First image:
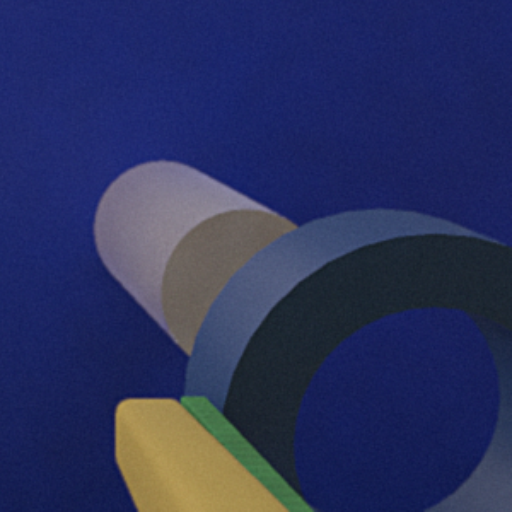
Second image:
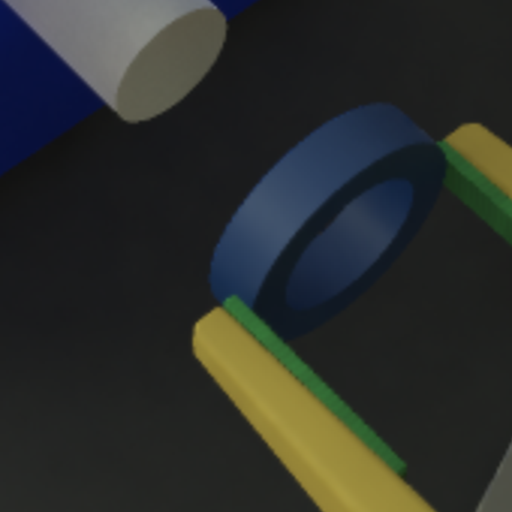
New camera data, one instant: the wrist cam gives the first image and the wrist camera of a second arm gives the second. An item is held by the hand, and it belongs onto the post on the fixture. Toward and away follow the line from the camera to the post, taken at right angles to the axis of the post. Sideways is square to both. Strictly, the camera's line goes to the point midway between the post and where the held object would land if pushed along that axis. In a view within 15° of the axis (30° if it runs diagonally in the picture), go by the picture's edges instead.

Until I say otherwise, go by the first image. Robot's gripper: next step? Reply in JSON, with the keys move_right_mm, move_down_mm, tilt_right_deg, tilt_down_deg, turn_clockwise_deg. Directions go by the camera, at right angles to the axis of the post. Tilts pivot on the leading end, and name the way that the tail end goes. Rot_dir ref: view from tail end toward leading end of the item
{"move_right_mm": 0.6, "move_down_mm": -0.1, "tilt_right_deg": 0, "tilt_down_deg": 0, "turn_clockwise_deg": 0}
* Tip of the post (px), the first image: (244, 292)
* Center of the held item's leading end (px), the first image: (374, 399)
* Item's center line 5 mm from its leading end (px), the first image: (409, 426)
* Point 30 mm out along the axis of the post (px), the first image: (395, 408)
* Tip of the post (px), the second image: (171, 65)
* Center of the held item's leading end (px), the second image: (307, 203)
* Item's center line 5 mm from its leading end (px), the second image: (334, 228)
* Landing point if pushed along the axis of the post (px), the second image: (167, 68)
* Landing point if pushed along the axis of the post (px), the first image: (239, 292)
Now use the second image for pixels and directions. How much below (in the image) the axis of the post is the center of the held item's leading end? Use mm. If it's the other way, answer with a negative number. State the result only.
+0.6
